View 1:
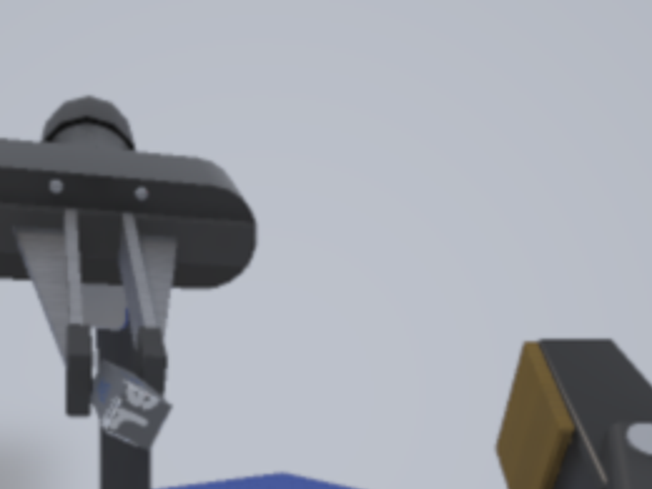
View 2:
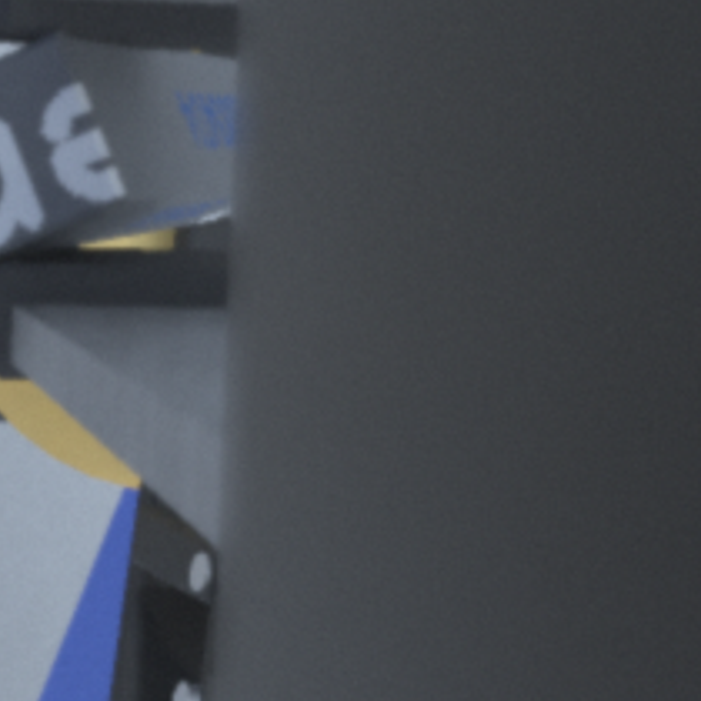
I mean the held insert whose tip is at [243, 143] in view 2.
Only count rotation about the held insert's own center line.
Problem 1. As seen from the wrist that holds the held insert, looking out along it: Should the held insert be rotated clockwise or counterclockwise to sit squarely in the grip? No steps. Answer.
clockwise
